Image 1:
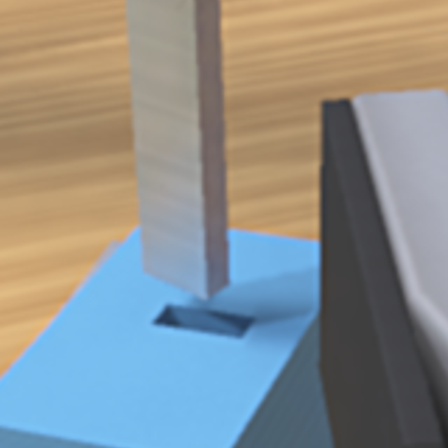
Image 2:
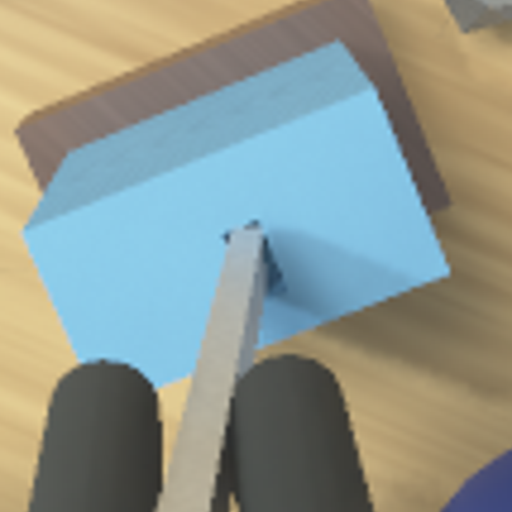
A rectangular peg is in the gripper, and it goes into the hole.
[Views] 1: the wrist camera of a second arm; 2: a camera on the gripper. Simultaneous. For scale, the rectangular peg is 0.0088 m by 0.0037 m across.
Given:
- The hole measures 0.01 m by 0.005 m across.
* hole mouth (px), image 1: (204, 321)
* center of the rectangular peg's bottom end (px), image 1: (186, 280)
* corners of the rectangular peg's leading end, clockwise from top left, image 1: (142, 274), (166, 259), (230, 285), (206, 301)
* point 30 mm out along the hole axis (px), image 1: (201, 48)
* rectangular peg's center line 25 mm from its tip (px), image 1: (175, 59)
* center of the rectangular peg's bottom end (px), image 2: (249, 260)
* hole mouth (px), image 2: (255, 263)
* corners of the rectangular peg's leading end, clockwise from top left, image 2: (233, 225), (263, 225), (265, 294), (234, 294)
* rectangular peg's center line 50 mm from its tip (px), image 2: (212, 434)
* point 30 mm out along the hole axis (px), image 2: (261, 341)
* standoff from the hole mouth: 5 mm
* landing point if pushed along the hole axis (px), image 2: (248, 250)
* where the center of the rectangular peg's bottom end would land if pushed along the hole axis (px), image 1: (186, 318)

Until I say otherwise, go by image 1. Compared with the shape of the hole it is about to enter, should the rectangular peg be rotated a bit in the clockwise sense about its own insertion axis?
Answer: No

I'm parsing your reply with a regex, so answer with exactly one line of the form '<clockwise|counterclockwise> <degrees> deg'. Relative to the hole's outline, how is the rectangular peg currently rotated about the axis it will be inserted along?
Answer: clockwise 21 deg

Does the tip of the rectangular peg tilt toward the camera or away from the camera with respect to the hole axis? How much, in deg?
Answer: away, 5°

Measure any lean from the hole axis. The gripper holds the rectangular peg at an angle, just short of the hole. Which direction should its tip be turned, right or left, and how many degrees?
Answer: Left, 2 degrees

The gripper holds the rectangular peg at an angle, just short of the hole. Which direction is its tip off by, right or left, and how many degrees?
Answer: Right, 2 degrees
